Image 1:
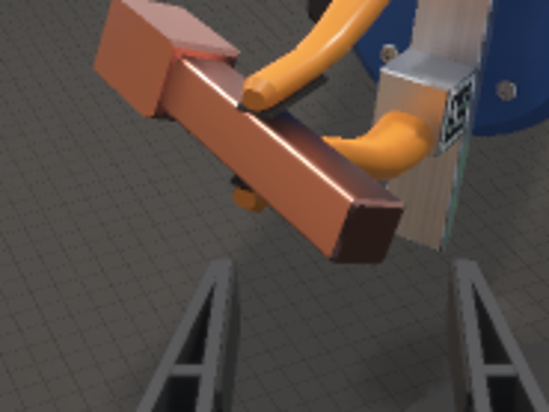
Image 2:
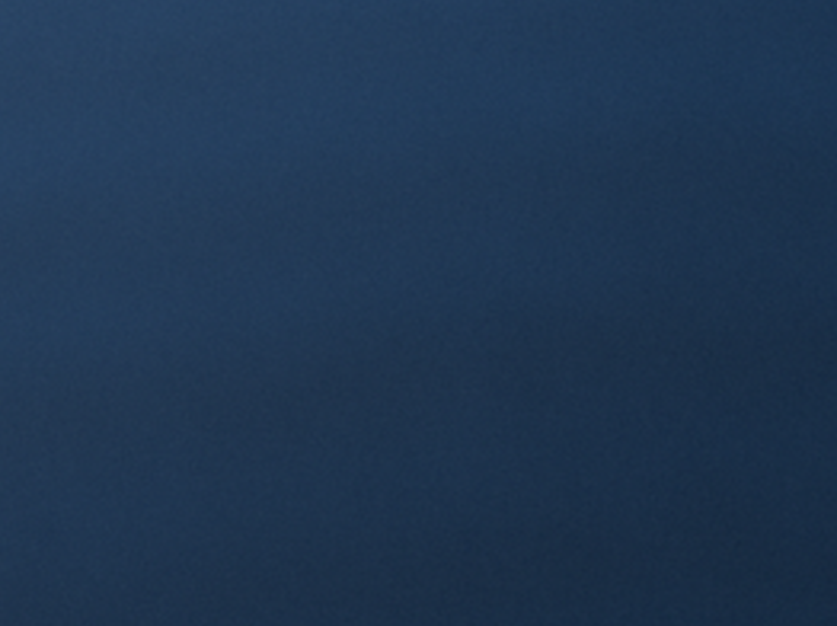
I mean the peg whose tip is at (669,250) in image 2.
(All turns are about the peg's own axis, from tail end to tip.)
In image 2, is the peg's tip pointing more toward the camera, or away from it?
away
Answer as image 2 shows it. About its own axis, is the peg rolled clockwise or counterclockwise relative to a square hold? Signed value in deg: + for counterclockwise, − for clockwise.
15
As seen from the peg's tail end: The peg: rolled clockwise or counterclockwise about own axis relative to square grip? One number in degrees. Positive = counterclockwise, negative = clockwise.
15
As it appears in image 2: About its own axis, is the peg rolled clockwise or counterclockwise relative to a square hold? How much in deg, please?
15° counterclockwise
